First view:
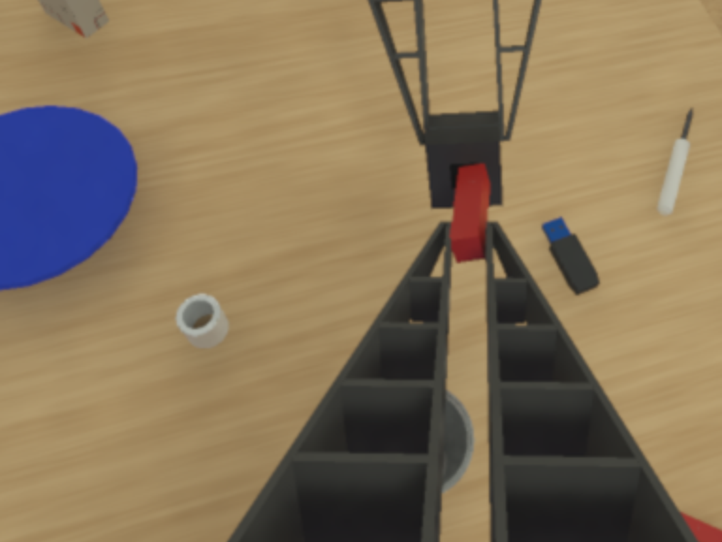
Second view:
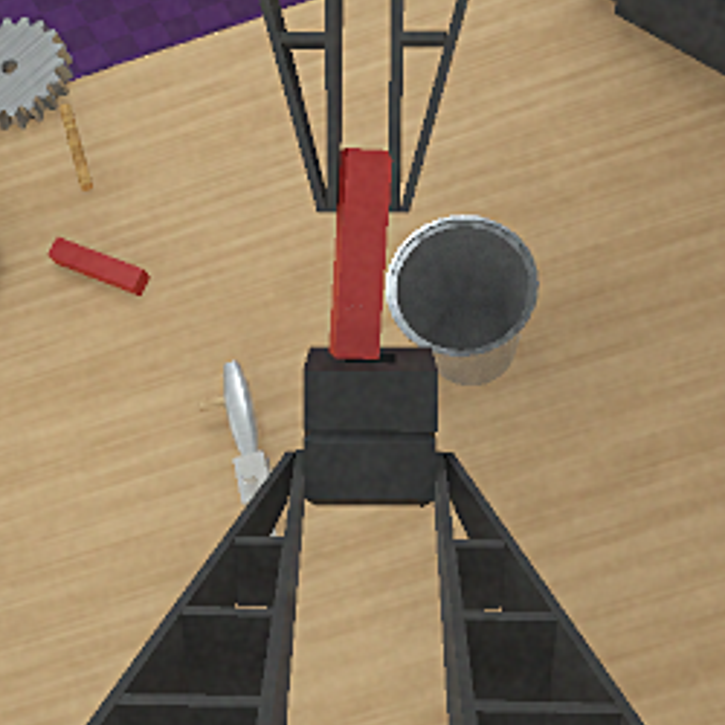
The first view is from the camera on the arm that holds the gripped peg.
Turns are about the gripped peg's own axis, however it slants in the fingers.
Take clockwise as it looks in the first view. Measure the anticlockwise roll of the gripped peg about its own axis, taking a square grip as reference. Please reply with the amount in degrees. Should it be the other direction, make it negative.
14

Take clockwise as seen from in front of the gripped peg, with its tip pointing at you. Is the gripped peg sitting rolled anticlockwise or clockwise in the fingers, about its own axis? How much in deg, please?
clockwise, 14°

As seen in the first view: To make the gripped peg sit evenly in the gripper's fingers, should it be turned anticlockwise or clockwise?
clockwise
